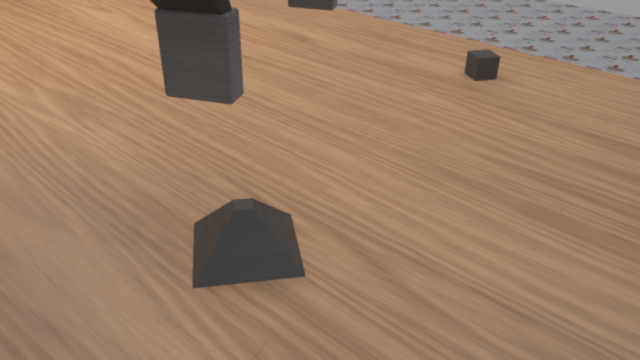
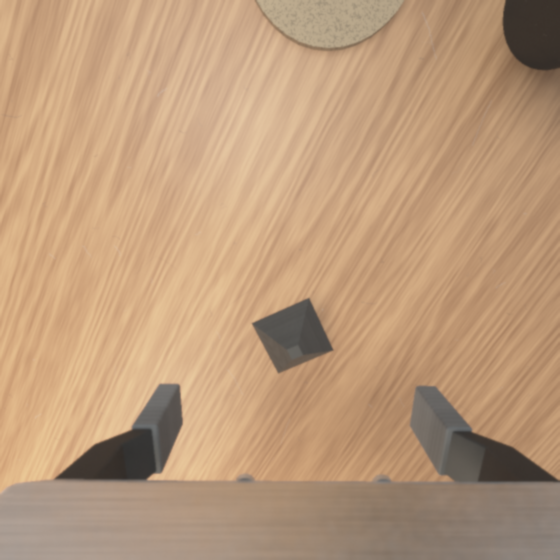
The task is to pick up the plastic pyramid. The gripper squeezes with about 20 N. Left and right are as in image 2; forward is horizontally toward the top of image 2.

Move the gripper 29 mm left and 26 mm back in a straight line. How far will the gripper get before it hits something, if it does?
All the way
